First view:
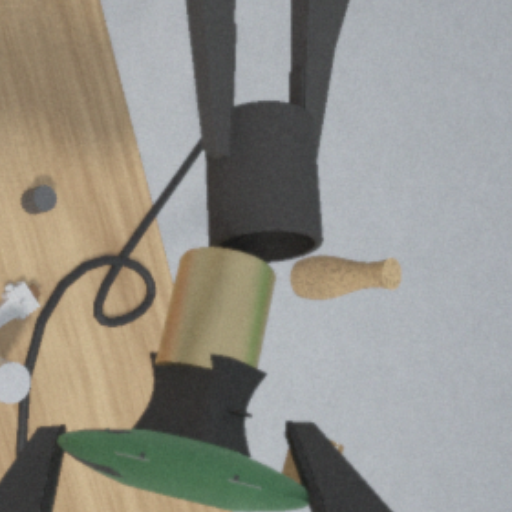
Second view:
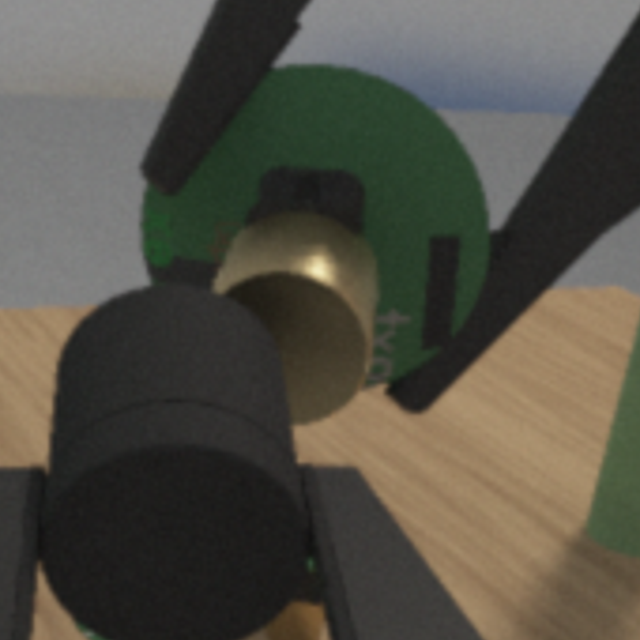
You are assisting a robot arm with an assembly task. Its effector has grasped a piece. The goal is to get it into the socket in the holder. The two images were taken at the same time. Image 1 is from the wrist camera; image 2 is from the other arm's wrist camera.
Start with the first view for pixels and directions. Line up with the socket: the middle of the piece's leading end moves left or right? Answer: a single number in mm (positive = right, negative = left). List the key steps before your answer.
Leading end at [228, 265], socket at [265, 247]
Gap along the axis ≈ 7.8 mm
Pushed straight in, it lands at [227, 234]
Its miss has a component of 37.5 px left
Scale that way ≈ 4.02 px/mm
Offset = 37.5 / 4.02 = 9.3 mm
Final answer: 9.3

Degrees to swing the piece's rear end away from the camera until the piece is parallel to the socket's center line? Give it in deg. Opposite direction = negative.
3

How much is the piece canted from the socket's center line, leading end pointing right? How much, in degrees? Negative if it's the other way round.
14

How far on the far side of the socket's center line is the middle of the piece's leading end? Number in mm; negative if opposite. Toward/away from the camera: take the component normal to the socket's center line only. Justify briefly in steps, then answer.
The first view: leading end at [228, 265], socket at [265, 247]
The second view: leading end at [282, 350], socket at [169, 381]
Let g be the gap along the axis, d the offset away from the first view's camera, and s the offset to the right in the first view
s ≈ -9.3 mm
In the first view it looks 3.7 mm out along the axis: 0.95 g + 0.3 d + 0.01 s = 3.7
In the second view it looks 15.2 mm across the axis (right is positive): -0.82 d - 0.57 s = 15.2
Solving: g = 7.8 mm, d = -12.1 mm
Final answer: -12.1
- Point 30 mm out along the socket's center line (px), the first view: [271, 362]
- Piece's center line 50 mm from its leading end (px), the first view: [182, 472]
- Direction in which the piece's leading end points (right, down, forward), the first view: [0.23, -0.94, 0.24]
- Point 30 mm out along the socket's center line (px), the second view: [165, 267]
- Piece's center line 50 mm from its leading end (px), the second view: [311, 234]
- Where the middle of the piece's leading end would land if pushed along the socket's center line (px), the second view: [287, 382]

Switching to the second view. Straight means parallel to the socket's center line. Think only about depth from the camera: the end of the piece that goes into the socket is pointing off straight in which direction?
Toward the camera

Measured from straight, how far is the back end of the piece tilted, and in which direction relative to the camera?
11°, away from the camera

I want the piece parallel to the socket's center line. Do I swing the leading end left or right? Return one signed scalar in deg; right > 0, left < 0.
10

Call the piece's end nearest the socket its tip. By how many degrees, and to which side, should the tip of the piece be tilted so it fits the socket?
10° to the right
